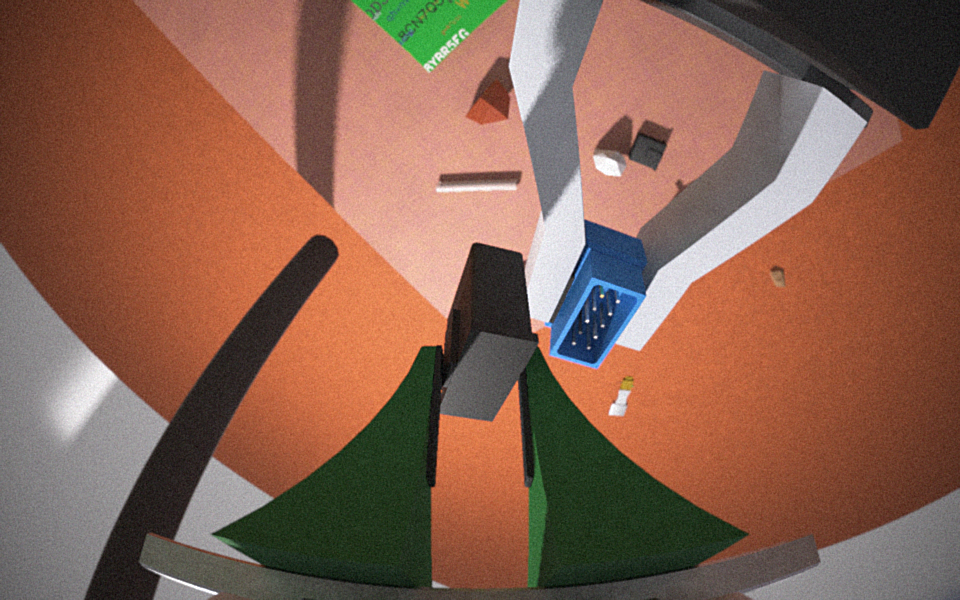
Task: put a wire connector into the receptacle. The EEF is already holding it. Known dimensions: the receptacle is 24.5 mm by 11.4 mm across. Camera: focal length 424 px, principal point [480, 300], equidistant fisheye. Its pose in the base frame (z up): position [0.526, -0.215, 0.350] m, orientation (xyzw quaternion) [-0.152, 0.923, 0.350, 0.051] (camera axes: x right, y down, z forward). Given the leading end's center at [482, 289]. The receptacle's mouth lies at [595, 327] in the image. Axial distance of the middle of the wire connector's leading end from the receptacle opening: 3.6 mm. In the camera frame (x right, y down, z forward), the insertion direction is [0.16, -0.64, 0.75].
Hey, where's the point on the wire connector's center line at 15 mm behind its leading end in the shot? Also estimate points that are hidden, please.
[482, 340]
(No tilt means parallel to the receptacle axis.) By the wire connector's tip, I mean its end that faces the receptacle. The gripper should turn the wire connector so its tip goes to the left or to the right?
So the tip goes to the right.
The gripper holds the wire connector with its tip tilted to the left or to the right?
The tip is tilted to the left.
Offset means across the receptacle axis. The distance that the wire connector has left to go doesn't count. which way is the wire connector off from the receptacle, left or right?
left
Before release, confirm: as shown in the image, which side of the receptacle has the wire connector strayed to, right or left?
Left
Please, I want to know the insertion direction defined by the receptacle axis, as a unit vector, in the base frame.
[0.04, 0.01, -1.00]
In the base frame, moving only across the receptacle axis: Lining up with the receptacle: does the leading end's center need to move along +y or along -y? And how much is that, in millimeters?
4.0 mm +y
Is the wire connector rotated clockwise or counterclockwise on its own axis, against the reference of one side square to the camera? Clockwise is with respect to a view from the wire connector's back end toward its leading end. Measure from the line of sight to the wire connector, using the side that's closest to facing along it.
Clockwise
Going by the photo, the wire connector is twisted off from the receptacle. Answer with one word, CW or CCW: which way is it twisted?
CW
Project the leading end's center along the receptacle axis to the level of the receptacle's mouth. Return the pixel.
[485, 279]
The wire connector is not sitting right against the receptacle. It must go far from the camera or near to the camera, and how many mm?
Far from the camera, by 12.0 mm.
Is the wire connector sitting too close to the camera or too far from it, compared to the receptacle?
Too close
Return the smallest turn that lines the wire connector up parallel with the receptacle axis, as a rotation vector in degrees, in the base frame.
[0, 10, 0]
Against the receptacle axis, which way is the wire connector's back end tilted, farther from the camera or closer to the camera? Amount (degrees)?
3 deg farther
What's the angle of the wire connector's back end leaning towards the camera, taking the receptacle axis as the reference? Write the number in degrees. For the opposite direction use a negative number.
-3
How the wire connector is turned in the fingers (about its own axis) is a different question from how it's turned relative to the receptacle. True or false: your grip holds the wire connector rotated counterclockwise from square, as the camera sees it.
False
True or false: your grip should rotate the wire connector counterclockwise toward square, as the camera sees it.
True
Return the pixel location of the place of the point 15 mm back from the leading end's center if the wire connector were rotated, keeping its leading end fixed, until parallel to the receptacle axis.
[469, 337]
